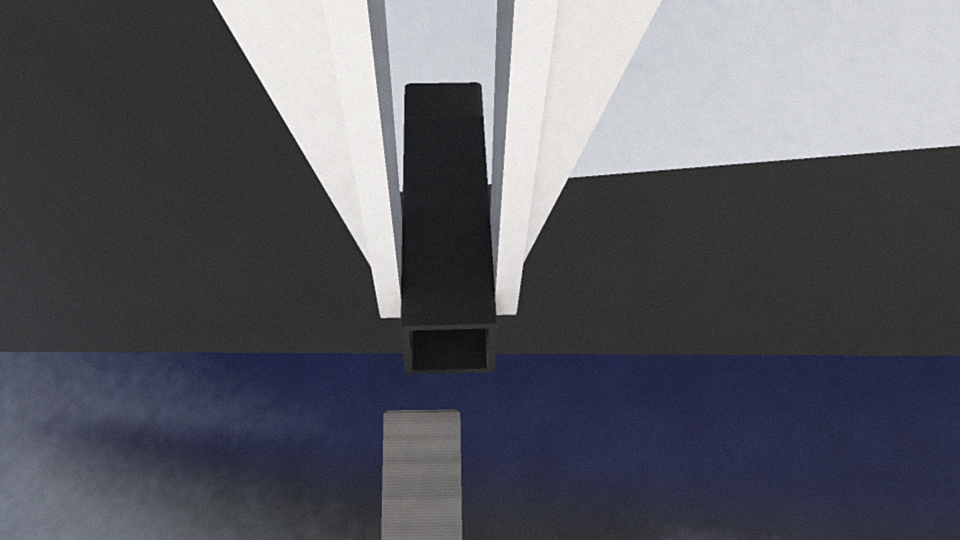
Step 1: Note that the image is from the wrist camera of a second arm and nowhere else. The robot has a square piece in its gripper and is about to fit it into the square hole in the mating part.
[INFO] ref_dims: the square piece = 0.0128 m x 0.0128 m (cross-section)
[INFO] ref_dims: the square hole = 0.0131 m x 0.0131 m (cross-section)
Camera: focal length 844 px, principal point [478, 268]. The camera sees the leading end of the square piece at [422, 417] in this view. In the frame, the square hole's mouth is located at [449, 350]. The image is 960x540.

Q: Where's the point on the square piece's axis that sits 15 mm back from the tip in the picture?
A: [422, 505]
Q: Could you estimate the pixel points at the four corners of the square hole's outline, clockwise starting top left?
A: [408, 330], [489, 328], [487, 368], [412, 370]
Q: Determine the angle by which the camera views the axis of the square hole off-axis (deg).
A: 59°
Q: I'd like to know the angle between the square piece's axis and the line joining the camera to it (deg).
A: 78°
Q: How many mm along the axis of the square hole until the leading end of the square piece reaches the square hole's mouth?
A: 6.5 mm
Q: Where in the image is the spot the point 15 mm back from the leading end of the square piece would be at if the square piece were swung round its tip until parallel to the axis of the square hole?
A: [423, 499]
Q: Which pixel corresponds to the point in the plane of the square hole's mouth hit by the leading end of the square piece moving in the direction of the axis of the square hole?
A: [422, 384]
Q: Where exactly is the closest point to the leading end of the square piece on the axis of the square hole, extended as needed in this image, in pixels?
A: [450, 384]
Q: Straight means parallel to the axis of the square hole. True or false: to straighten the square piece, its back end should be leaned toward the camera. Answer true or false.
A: true
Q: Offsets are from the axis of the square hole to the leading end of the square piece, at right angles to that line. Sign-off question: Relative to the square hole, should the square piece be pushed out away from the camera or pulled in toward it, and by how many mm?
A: In toward the camera, 11.6 mm
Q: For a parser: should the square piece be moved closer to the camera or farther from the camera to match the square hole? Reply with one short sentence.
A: It should be moved closer to the camera.
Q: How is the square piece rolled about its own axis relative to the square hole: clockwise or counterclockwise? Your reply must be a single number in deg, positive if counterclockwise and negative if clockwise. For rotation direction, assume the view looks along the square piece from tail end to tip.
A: -1
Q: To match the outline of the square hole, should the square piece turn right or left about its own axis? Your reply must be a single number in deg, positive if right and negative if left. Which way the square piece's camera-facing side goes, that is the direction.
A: -1
